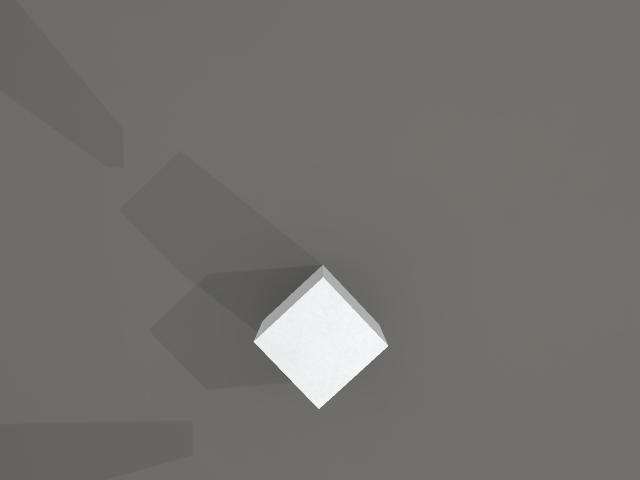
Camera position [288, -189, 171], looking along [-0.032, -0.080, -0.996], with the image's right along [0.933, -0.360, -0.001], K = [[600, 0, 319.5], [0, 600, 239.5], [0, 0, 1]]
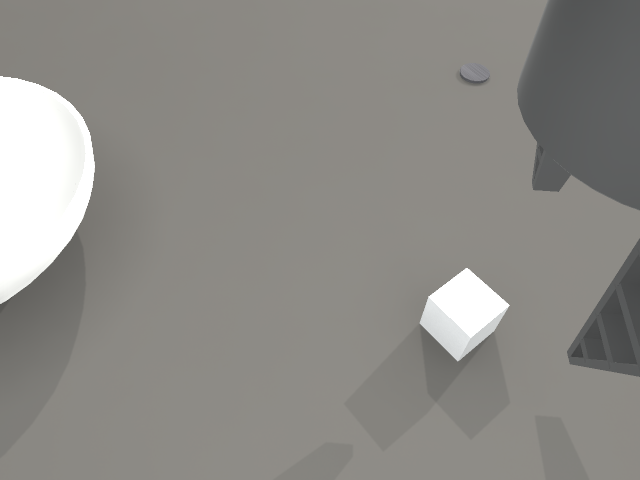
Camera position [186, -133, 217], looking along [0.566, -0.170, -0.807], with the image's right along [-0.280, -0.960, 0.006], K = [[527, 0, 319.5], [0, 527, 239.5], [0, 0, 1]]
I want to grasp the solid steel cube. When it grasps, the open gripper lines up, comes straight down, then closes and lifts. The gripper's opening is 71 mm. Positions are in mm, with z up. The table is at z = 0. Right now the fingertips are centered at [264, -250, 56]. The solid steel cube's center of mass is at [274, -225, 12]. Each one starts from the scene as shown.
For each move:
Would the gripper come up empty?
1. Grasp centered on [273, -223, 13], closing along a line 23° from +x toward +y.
No
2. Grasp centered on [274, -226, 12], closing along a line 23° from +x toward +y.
No
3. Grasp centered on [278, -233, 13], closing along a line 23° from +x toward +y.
No
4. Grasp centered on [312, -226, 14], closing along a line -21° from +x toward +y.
Yes
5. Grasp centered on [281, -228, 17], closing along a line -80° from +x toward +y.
No
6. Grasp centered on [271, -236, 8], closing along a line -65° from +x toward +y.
No
